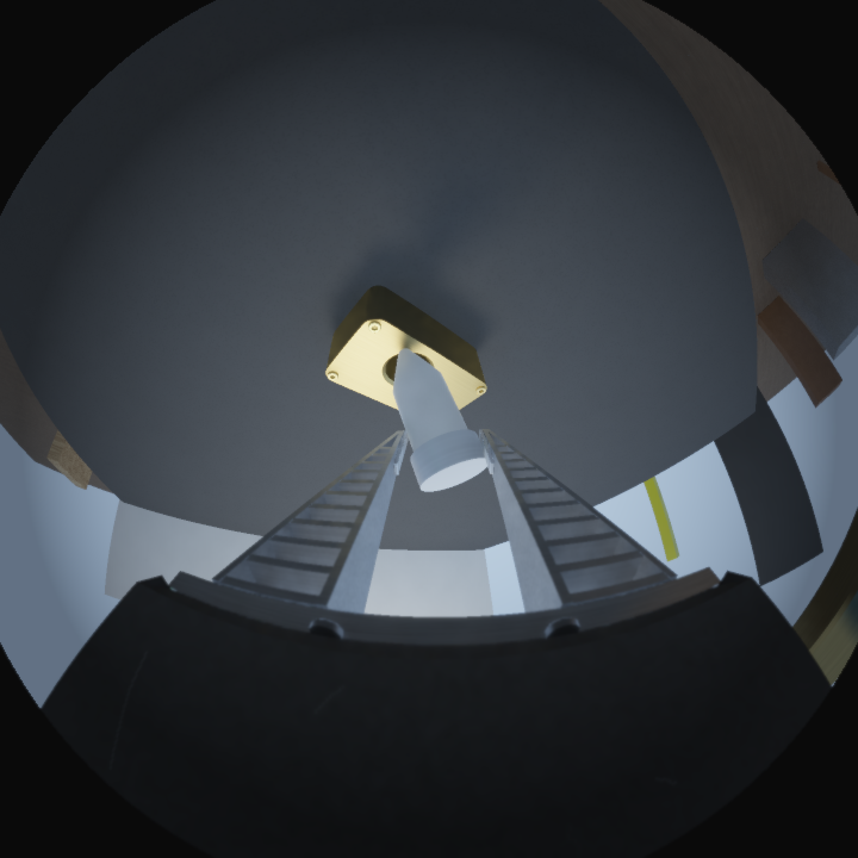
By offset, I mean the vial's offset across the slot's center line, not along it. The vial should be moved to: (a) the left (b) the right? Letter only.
b
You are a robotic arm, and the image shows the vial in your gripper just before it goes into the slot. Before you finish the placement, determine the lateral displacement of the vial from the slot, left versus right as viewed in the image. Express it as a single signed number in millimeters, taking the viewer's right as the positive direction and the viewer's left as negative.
-1.7 mm
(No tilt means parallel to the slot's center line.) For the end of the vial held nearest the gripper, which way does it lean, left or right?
right
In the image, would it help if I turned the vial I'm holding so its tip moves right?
Yes
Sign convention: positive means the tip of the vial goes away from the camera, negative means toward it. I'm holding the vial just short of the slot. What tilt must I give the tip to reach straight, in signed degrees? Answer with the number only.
5
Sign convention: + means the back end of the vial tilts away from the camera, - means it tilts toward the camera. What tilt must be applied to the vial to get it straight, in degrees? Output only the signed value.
-5
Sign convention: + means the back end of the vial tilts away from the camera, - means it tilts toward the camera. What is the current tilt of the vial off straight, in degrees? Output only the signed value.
+5
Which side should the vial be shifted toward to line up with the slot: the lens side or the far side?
the far side
